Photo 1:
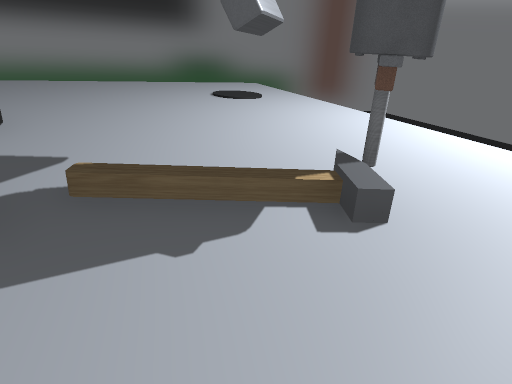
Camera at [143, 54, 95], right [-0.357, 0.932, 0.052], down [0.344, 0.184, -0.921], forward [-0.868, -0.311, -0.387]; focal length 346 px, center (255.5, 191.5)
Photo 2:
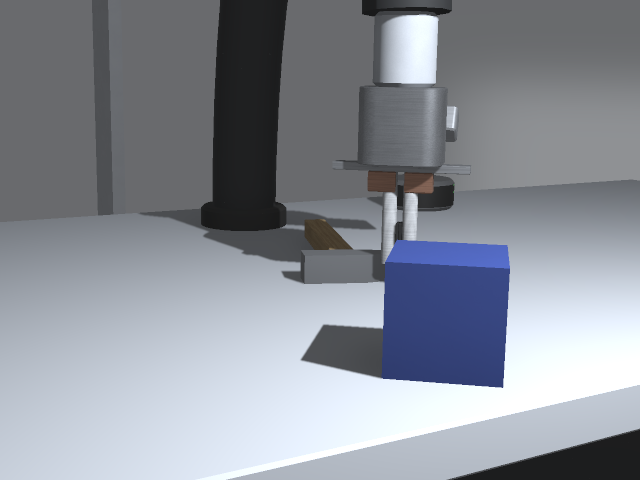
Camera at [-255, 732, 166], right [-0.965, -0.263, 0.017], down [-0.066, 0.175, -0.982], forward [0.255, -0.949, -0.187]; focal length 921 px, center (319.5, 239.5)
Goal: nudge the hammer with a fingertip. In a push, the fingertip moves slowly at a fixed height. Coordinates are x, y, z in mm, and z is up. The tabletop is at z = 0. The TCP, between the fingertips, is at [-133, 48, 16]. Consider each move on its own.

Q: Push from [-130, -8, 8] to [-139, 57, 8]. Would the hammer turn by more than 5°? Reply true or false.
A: true

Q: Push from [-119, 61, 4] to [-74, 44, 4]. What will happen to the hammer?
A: It slides, and turns clockwise by about 20° (seen from above).

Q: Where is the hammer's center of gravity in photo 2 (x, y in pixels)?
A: [344, 263]

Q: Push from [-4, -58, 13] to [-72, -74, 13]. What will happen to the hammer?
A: It slides, and turns clockwise by about 25° (seen from above).

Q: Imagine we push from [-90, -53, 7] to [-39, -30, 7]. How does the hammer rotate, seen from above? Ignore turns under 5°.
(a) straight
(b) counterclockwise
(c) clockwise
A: b

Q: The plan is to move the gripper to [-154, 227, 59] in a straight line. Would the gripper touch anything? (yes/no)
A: yes

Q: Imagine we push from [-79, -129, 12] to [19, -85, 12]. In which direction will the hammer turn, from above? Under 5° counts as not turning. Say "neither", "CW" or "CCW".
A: CCW

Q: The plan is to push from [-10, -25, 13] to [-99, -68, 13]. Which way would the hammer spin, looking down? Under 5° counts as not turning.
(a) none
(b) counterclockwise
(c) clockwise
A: c

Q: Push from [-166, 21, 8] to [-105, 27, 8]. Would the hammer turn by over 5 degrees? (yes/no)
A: yes

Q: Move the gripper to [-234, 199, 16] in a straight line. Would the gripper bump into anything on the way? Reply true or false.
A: true

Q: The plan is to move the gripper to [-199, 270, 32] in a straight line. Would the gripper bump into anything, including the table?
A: Yes

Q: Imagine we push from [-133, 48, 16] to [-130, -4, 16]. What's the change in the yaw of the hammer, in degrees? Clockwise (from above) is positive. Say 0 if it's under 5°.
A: -30

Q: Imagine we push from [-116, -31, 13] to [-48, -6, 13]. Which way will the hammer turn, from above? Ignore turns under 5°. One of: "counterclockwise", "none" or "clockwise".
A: counterclockwise
